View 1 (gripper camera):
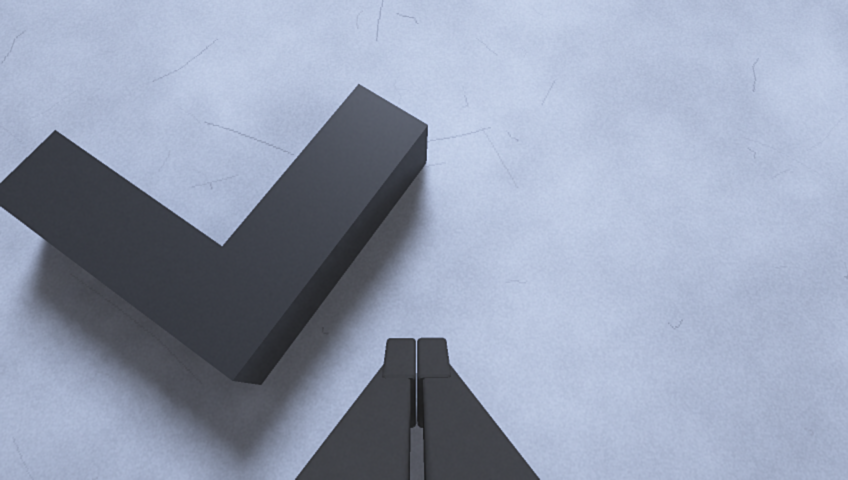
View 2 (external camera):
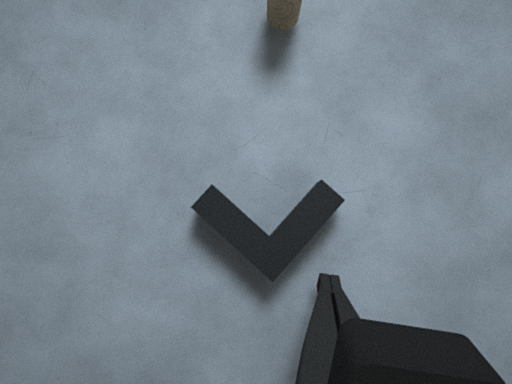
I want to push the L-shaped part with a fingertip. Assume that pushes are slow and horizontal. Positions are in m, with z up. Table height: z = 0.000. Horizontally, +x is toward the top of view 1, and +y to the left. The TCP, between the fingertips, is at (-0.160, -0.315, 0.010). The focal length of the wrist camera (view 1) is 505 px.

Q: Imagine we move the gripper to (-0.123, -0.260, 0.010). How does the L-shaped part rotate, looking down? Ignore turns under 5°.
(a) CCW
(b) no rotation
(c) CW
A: b
